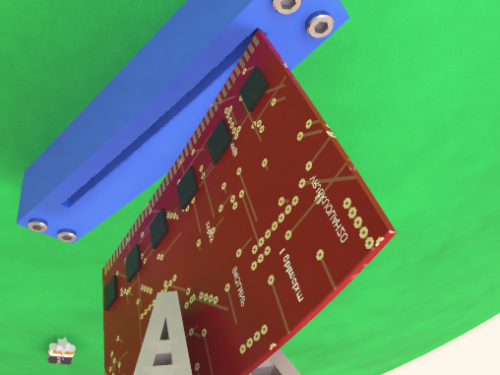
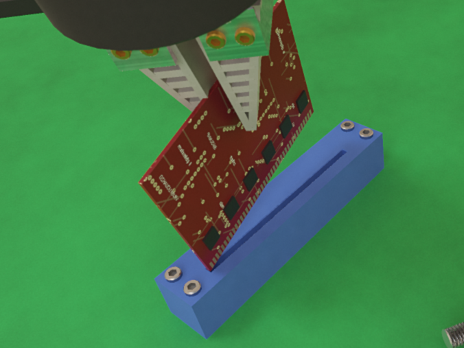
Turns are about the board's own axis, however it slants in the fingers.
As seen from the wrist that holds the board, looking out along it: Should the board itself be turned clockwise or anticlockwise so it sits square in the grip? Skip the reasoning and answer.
Anticlockwise

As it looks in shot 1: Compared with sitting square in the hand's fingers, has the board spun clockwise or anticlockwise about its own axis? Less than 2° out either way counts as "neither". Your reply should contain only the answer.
Clockwise

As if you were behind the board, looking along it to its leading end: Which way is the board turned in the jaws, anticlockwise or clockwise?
Clockwise
